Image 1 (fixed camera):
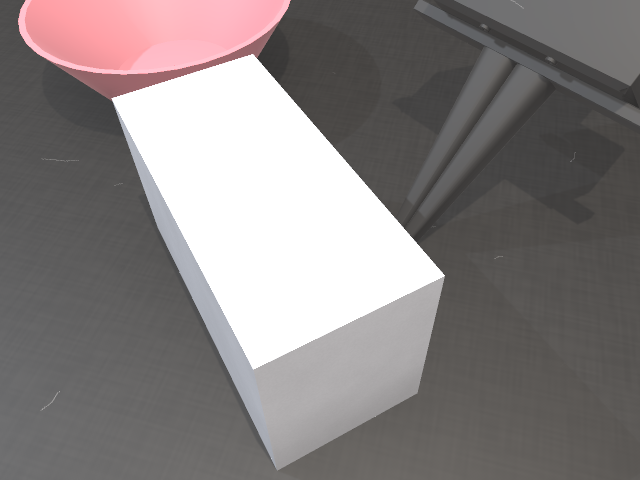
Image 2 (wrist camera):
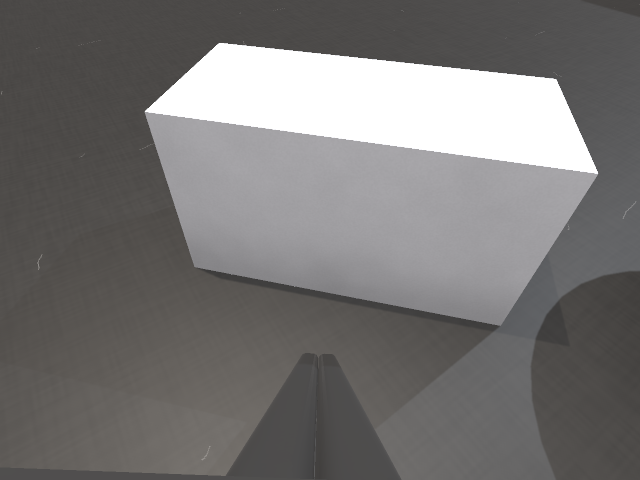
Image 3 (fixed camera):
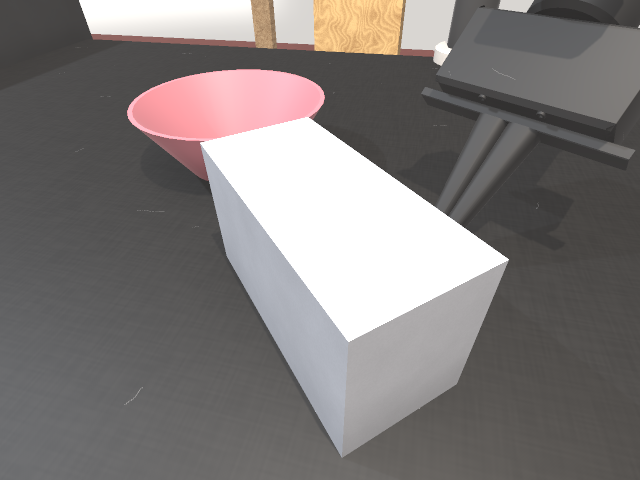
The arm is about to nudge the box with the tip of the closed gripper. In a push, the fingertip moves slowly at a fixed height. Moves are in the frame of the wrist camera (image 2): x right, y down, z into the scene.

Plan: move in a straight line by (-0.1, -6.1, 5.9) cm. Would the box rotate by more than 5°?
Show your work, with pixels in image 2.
The push goes from (318, 365) to (317, 213).
In image 2, it goes mostly up.
The center of mass is at (357, 182). Projected to the push's height, it's at (351, 237).
The push's line passes left of the center of mass.
Pushing up, left of the center of mass, turns it clockwise.
Answer: Yes.
